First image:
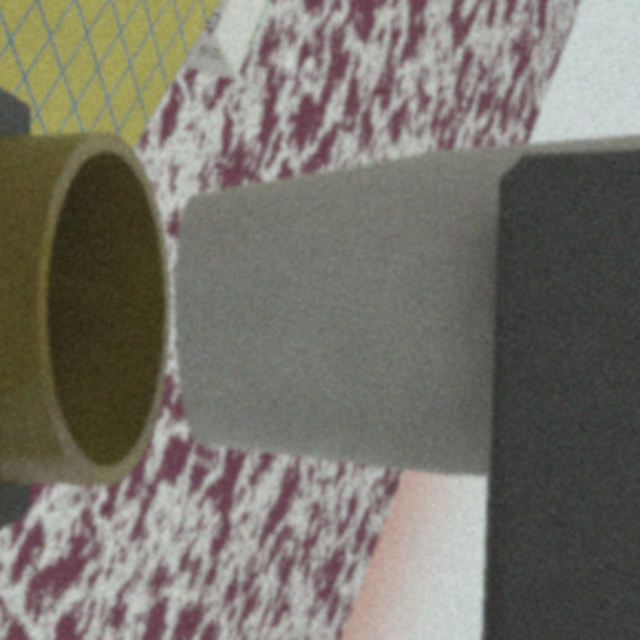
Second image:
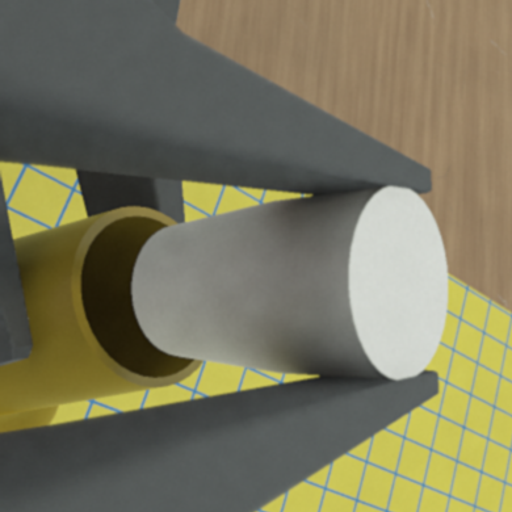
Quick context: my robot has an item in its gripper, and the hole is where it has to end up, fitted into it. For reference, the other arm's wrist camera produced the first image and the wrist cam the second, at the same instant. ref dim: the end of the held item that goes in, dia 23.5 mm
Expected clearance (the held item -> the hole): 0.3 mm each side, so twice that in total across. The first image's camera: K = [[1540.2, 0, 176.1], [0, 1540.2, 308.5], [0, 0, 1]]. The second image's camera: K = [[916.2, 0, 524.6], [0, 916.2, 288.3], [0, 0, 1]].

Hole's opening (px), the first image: (111,308)
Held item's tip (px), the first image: (198,319)
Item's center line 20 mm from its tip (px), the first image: (470,312)
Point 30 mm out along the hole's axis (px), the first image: (510,308)
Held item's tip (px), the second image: (182,290)
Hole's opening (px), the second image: (151,296)
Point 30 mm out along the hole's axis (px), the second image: (315,258)
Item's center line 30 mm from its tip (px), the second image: (362,284)
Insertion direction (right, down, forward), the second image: [-0.90, 0.17, 0.41]
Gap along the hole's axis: 6.9 mm
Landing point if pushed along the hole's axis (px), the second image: (147,298)
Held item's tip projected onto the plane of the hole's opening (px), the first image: (112,319)
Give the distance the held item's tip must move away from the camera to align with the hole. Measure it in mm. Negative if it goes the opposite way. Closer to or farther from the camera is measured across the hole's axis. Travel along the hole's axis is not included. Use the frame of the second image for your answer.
+0.8
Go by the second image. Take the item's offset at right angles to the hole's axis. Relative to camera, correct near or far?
Far
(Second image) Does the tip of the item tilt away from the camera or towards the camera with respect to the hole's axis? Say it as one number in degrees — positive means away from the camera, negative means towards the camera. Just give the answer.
-1
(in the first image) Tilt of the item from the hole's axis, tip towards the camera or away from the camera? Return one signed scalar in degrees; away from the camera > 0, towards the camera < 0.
-8
